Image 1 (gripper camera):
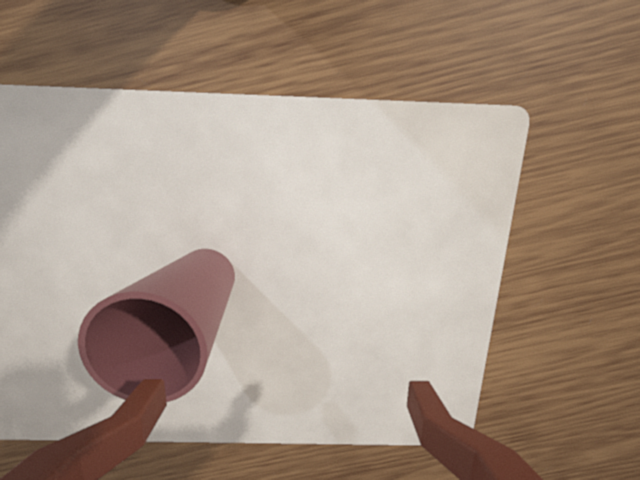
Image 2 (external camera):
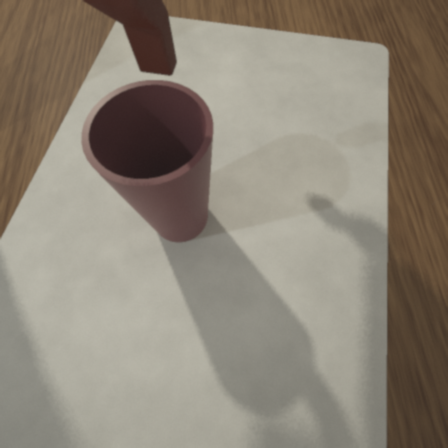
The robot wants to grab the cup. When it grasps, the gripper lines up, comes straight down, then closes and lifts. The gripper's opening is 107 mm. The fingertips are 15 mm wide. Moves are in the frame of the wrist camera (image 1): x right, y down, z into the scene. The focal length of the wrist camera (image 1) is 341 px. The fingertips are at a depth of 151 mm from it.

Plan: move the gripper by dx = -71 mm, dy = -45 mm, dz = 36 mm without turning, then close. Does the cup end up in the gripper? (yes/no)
no
